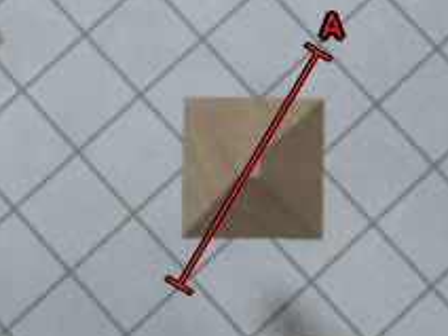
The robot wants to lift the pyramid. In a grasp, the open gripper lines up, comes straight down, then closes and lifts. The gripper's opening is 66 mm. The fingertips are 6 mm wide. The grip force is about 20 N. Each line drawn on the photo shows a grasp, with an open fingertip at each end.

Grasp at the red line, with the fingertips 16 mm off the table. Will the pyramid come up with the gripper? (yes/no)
no
